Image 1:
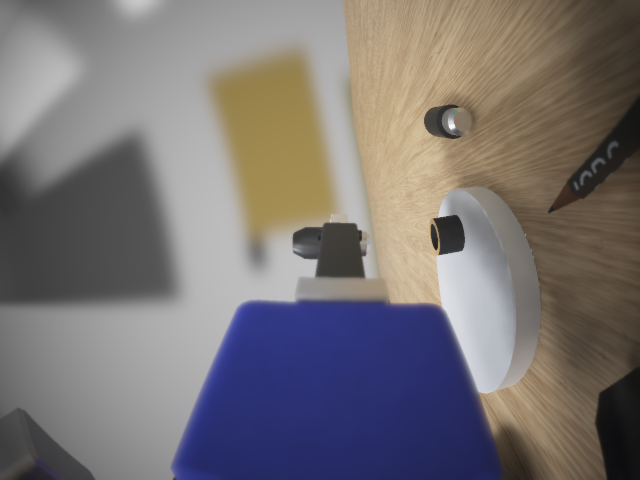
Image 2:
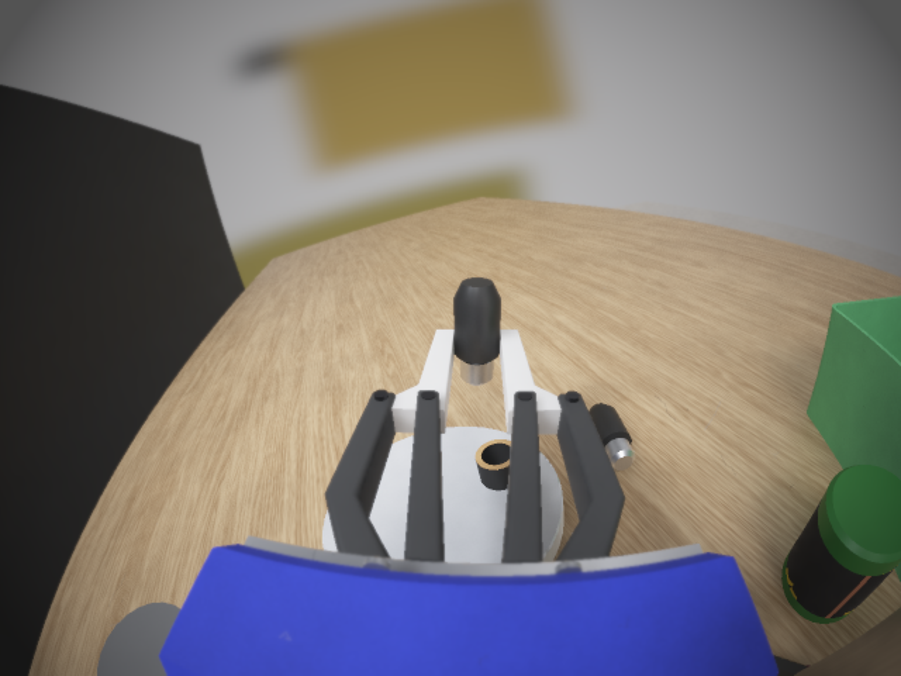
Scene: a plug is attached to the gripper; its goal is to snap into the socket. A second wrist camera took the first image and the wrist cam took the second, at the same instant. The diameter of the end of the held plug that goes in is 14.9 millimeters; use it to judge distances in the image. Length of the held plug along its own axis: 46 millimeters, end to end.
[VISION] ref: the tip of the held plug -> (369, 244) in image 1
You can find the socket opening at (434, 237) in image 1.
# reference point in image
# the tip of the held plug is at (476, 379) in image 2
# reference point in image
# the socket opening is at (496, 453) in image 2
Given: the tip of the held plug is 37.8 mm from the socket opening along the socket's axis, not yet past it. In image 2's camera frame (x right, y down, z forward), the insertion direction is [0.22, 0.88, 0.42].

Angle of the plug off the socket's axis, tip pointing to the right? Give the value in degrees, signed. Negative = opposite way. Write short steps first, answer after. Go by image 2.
Tip at (476, 379)
30 mm back along its center line: (477, 318)
If it were straight, that would be at (463, 319)
The difference has a component of 13.9 px to the right
At about 2.41 px/mm, that's 13.9 / 2.41 = 5.8 mm
Its rear end leans asin(5.8 / 30) = 11° that way, so its tip points to the left
Answer: -11
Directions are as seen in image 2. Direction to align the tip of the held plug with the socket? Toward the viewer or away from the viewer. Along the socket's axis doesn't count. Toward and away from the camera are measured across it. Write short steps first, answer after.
Image 2: tip at (476, 379), socket at (496, 453)
Image 1: tip at (369, 244), socket at (434, 237)
Let g be the gap along the axis, d the offset away from image 2's camera, and s the offset to the right in image 2
s ≈ -1.7 mm
In image 2 it looks 34.5 mm out along the axis: 0.73 g + 0.68 d = 34.5
In image 1 it looks 39.1 mm out along the axis: 0.97 g + 0.24 d - 0.09 s = 39.1
Solving: g = 37.6 mm, d = 10.4 mm
Answer: Toward
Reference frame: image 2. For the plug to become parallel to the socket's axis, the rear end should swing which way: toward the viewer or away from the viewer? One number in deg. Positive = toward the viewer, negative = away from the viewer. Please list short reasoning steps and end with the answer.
If it were straight, the plug would be seen about 58° from end-on
It's seen about 57° from end-on
Its rear end leans 58 - 57 = 1° toward the viewer, so its tip points away from the viewer
Answer: -1
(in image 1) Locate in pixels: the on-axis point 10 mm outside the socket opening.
(417, 239)
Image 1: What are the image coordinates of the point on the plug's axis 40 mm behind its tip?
(303, 243)
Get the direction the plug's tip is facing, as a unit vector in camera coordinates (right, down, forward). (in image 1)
[1.00, 0.02, -0.06]
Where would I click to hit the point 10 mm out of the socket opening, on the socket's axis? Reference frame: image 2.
(493, 438)
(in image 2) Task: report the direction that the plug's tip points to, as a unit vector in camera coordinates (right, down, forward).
[0.03, 0.90, 0.44]
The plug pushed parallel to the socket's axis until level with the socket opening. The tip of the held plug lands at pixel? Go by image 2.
(490, 441)
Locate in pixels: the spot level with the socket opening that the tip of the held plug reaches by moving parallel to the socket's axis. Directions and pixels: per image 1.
(429, 234)
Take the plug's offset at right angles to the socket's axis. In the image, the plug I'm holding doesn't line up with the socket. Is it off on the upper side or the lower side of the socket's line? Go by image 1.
upper
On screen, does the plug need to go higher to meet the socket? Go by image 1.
No
